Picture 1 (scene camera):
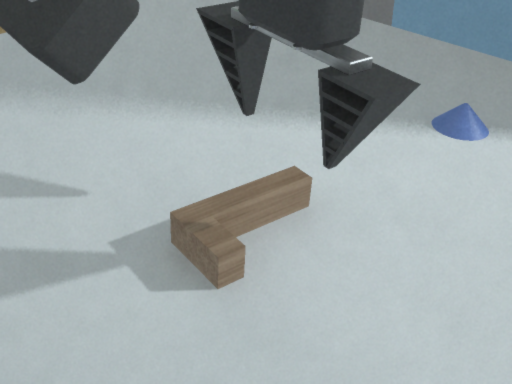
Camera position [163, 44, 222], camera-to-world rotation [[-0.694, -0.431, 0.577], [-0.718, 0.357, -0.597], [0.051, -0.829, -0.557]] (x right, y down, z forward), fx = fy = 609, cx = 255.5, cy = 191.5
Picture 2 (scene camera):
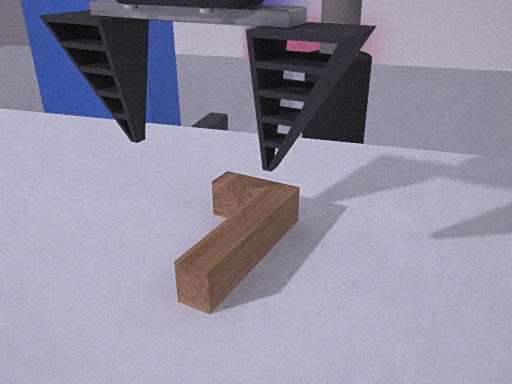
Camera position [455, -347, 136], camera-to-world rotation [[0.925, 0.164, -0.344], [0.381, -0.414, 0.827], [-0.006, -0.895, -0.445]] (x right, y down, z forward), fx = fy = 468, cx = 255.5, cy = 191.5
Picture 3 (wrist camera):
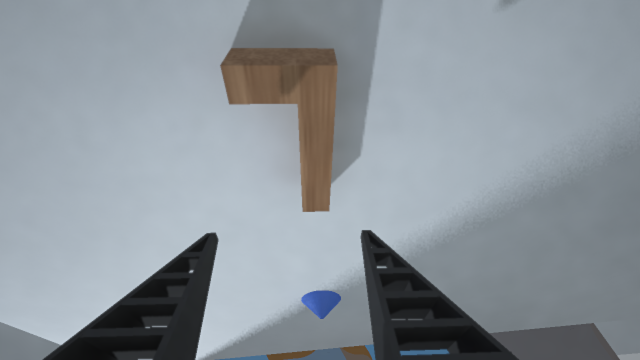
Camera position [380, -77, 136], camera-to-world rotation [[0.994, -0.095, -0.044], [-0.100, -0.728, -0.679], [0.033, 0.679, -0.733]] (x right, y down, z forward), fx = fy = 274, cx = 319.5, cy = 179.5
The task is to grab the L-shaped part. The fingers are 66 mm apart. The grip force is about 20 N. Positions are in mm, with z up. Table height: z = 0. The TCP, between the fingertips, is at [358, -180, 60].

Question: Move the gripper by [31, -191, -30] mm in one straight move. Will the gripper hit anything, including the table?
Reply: No

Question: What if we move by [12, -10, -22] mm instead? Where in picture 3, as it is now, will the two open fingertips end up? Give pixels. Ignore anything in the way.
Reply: [255, 210] and [377, 208]

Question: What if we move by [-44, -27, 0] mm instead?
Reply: [154, 273] and [279, 270]

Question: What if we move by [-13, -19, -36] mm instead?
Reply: [221, 207] and [331, 205]

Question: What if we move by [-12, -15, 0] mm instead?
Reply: [205, 256] and [337, 253]

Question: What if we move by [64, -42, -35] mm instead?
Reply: [350, 221] and [451, 219]

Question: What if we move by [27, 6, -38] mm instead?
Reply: [280, 166] and [400, 165]

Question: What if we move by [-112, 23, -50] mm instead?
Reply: [25, 153] and [147, 152]
